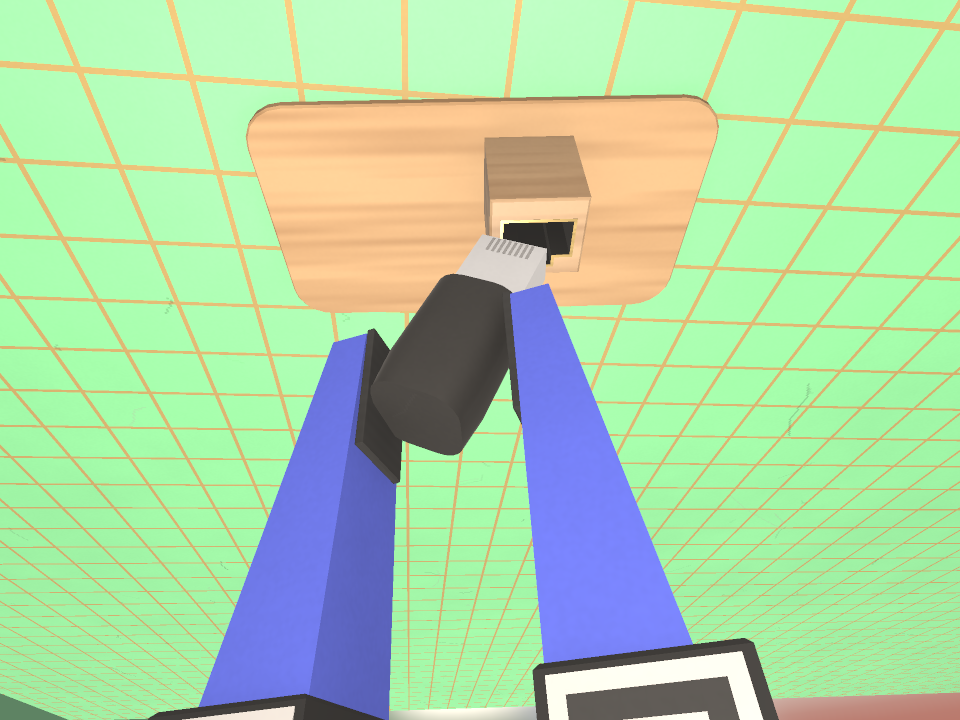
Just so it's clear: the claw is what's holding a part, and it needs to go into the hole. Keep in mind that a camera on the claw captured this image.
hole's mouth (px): (537, 239)
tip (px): (514, 256)
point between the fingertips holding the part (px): (450, 334)
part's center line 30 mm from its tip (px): (439, 381)
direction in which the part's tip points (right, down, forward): [0.39, -0.70, 0.61]
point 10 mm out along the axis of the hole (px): (543, 276)
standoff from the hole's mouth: 4 mm
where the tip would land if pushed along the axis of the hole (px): (512, 241)
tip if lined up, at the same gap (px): (539, 254)
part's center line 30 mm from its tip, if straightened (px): (531, 395)
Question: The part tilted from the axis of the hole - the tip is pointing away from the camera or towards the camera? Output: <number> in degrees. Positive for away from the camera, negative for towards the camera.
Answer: 5
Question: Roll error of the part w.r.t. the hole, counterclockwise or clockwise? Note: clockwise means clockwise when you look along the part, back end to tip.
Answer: counterclockwise
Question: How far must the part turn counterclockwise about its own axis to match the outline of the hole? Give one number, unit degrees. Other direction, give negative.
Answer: -2
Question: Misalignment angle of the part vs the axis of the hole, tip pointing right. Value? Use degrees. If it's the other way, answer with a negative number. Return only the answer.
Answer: 25
